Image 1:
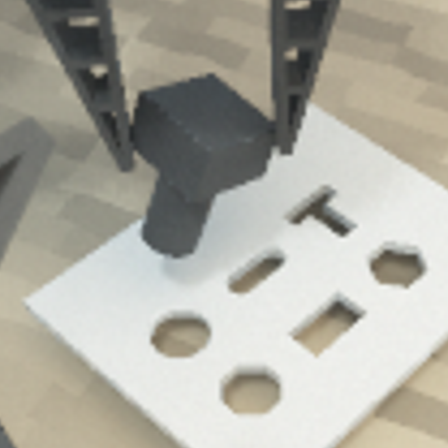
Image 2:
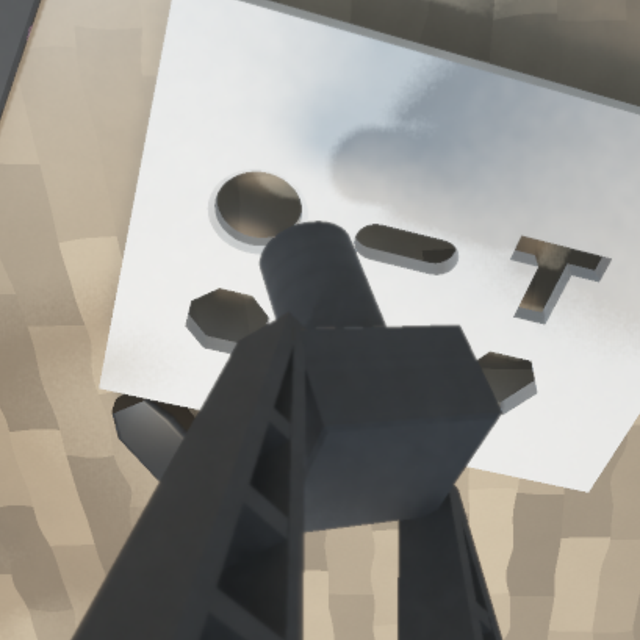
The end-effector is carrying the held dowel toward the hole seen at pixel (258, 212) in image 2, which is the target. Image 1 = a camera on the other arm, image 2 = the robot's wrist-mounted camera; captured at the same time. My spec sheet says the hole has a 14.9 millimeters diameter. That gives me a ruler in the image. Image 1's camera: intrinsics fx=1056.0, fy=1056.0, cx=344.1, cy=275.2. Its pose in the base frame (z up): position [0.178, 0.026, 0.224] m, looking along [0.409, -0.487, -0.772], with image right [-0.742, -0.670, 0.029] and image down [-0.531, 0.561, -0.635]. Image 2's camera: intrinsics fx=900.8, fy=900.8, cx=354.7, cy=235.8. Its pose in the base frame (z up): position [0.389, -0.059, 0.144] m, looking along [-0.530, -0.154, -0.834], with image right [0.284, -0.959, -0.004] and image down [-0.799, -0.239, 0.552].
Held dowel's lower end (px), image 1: (169, 237)
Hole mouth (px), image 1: (180, 330)
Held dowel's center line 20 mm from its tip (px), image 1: (191, 171)
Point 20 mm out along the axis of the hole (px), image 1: (172, 279)
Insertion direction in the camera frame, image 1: [-0.03, 0.64, 0.77]
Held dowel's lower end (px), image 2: (306, 255)
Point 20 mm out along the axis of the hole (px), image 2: (245, 283)
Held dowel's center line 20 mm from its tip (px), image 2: (345, 364)
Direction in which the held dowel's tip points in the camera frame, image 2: [-0.29, -0.69, 0.66]
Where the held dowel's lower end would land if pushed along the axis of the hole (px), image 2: (312, 180)
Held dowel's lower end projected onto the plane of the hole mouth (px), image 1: (178, 294)

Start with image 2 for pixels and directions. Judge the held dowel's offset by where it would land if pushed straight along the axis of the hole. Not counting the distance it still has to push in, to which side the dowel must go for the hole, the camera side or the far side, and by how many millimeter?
To the far side, 8 mm.

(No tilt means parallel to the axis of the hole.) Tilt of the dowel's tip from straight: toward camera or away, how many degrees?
Toward, 10°

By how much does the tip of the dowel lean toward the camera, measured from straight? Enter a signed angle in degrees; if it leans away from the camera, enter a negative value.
10°

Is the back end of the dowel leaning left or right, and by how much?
Right, 19°

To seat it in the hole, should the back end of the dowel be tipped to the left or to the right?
left
